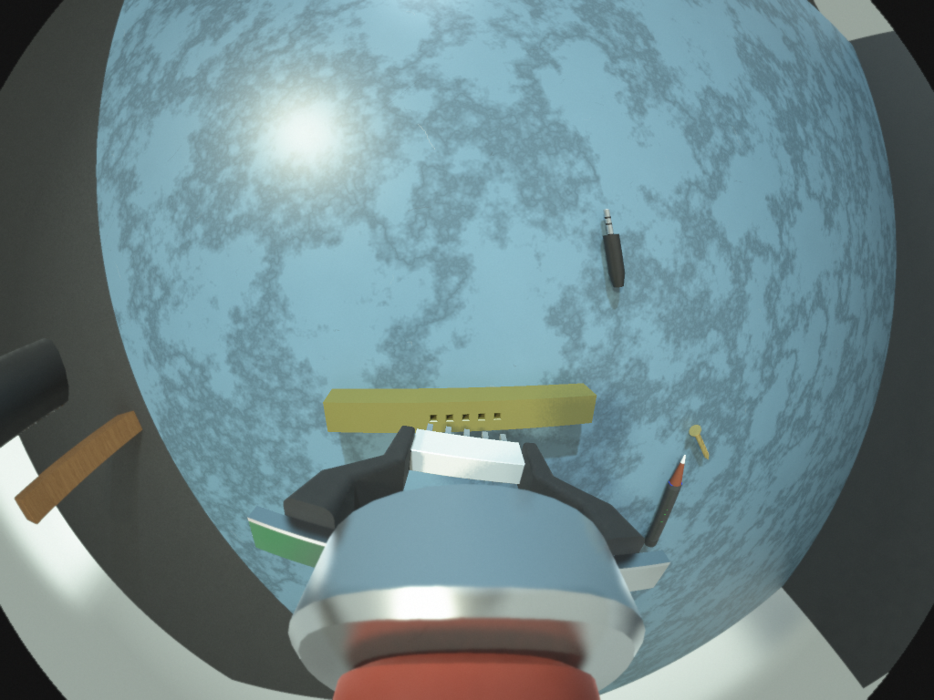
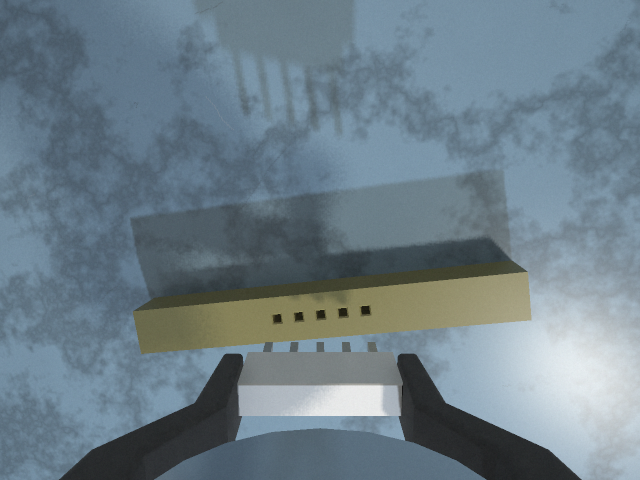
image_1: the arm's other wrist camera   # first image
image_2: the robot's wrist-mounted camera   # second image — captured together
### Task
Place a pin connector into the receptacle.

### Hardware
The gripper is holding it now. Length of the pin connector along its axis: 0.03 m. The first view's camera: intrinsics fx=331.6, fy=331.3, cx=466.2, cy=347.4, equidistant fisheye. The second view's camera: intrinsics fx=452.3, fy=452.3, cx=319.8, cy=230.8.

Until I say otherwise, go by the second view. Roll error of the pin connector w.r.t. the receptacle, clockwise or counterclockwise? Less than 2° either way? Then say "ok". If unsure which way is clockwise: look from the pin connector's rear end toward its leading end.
clockwise

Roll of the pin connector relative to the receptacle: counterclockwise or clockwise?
clockwise

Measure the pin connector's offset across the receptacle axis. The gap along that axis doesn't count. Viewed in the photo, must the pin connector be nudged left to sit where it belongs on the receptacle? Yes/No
Yes

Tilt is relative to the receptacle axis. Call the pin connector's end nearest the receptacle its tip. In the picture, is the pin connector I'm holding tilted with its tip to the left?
Yes

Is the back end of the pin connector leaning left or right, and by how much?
Right, 7.4°

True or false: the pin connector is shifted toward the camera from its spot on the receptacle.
False

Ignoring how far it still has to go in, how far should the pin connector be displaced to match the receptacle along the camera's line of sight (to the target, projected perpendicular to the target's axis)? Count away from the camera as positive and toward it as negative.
-2 mm
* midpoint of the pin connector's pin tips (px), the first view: [466, 431]
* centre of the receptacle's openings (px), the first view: [465, 417]
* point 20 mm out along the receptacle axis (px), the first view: [470, 438]
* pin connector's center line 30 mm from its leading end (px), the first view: [466, 468]
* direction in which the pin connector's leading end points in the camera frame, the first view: [0.00, -0.21, 0.98]
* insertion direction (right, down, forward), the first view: [-0.11, -0.28, 0.95]
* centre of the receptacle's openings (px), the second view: [320, 314]
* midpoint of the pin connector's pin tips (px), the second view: [320, 345]
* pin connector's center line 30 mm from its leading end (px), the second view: [320, 400]
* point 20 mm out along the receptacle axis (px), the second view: [312, 336]
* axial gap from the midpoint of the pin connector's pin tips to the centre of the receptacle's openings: 20 mm
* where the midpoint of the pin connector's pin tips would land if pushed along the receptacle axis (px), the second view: [326, 323]
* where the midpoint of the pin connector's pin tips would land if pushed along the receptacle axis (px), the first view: [462, 411]
